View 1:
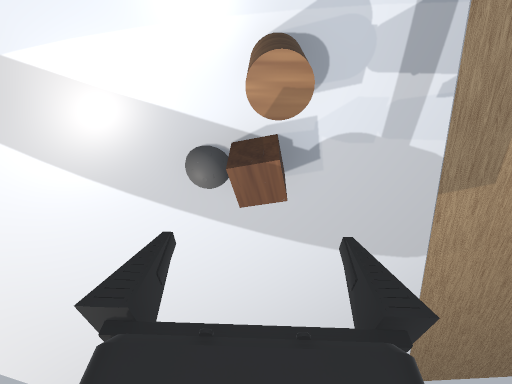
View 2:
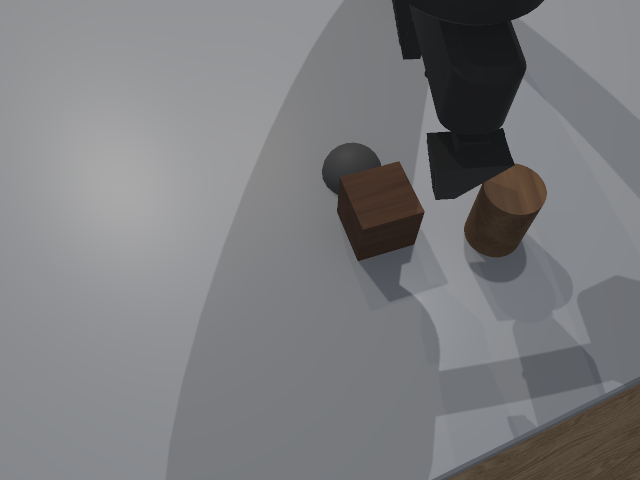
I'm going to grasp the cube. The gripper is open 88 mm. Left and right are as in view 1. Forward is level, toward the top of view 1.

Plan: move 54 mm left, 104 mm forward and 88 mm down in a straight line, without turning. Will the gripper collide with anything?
Yes
